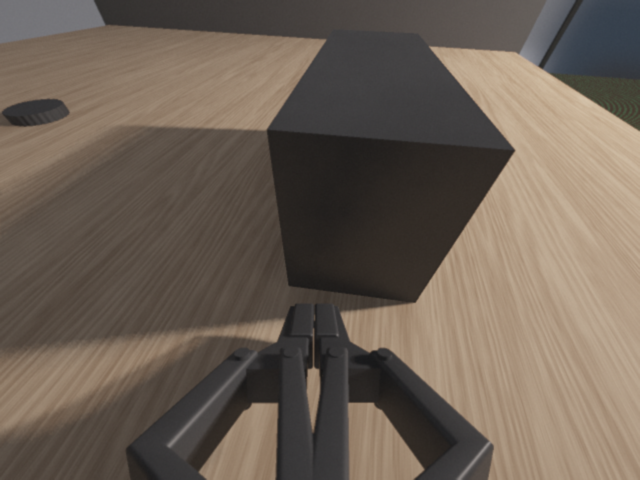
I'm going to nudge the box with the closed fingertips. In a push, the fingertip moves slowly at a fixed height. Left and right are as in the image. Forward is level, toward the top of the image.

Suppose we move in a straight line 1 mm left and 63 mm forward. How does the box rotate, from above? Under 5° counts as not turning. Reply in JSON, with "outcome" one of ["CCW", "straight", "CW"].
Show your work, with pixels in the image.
The push goes from (314, 317) to (313, 224).
In the image, it goes mostly up.
The center of mass is at (365, 135). Projected to the push's height, it's at (359, 172).
The push's line passes left of the center of mass.
Pushing up, left of the center of mass, turns it clockwise.
Answer: {"outcome": "CW"}

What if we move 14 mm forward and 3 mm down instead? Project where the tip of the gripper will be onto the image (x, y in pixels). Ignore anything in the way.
(314, 294)

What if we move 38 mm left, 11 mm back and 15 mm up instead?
(217, 326)
